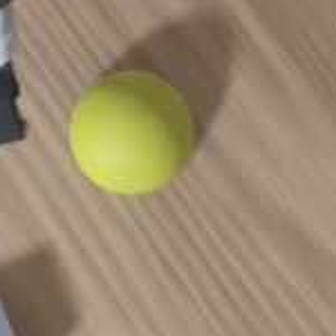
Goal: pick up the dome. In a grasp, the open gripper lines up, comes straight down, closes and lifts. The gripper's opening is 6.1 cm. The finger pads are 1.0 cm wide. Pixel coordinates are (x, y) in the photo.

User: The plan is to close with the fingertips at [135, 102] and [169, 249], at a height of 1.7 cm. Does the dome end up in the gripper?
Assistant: No.
